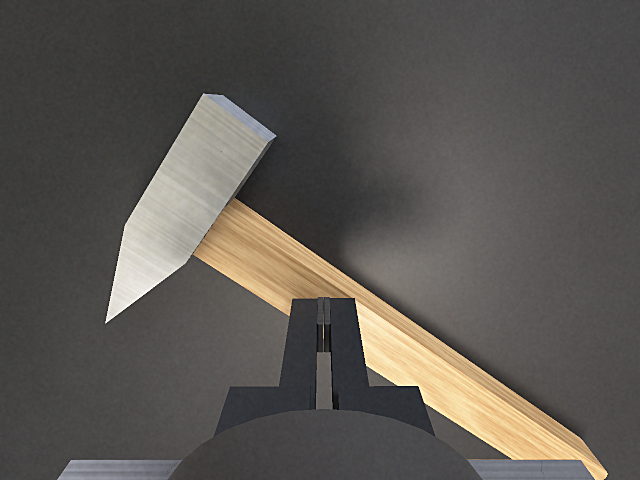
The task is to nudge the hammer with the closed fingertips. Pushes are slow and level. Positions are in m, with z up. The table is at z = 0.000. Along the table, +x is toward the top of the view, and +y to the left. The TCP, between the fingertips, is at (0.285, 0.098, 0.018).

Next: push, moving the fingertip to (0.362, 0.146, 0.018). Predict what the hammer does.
It slides, and turns counterclockwise by about 35° (seen from above).

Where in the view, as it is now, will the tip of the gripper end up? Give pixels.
(171, 94)

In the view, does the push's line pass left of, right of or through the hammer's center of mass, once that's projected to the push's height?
Right of it

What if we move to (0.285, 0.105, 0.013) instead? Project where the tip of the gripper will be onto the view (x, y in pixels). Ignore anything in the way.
(304, 302)

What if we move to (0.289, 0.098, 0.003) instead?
(323, 282)

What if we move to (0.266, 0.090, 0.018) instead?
(343, 352)

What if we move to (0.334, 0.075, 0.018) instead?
(391, 185)

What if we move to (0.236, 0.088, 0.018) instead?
(347, 410)
